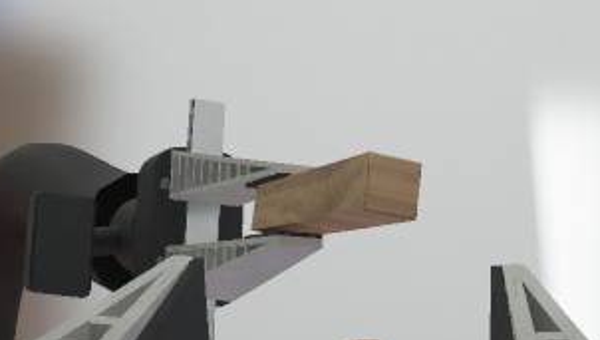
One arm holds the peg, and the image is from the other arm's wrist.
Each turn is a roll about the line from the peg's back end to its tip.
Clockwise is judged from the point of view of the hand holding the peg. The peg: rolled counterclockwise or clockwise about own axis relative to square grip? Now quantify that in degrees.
6° counterclockwise
